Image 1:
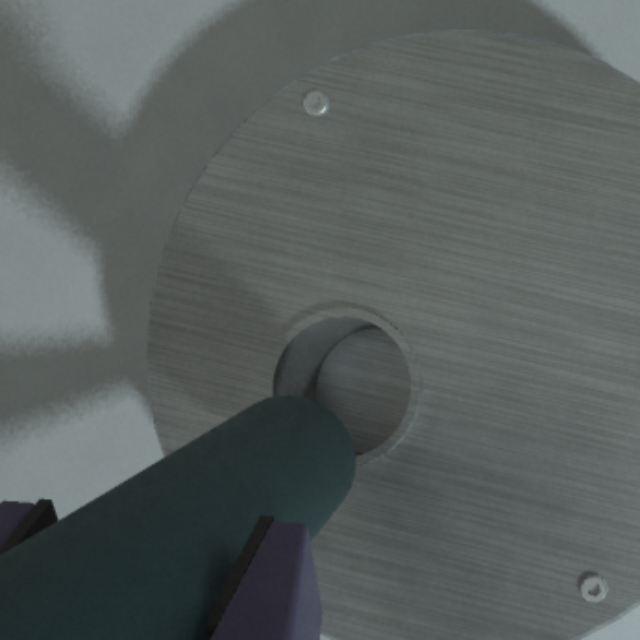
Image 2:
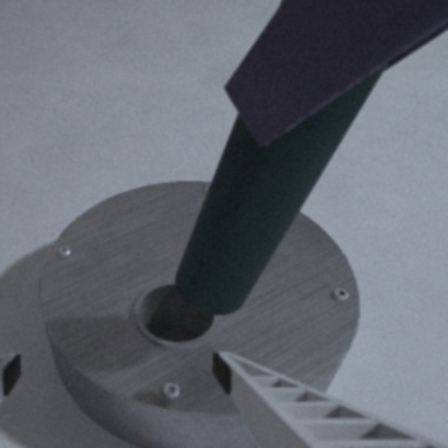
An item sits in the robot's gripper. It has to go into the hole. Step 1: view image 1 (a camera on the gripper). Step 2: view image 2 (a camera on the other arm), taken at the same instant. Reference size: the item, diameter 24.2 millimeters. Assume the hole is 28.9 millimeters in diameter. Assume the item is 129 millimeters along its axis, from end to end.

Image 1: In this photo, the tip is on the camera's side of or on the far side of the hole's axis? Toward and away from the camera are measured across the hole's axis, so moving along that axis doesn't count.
Far side
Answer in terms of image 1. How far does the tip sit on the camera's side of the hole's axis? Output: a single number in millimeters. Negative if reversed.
-1.0
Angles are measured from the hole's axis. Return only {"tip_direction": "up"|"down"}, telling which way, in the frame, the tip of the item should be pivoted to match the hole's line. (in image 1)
{"tip_direction": "down"}
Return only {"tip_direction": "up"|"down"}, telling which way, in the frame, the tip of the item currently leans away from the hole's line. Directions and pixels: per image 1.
{"tip_direction": "up"}
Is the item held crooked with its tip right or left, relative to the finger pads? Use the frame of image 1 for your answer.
Left
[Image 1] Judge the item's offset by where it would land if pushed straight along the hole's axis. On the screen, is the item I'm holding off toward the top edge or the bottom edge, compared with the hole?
bottom
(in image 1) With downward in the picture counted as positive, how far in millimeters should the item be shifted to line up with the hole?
-14.3 mm
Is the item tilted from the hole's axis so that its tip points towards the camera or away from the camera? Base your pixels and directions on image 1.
Away
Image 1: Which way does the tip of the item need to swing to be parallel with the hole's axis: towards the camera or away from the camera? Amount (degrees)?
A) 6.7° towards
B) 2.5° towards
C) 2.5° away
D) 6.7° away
A
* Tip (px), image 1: x=288, y=461
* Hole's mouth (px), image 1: x=341, y=387
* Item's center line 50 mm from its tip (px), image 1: x=200, y=539
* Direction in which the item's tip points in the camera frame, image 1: [-0.03, -0.09, 1.00]
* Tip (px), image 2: x=210, y=285
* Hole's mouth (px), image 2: x=176, y=311
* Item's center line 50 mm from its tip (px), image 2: x=273, y=157
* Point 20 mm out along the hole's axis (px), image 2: x=179, y=276
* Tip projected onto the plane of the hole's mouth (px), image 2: x=203, y=334
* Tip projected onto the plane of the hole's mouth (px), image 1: x=334, y=457
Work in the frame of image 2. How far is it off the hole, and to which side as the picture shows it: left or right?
11.0 mm to the right
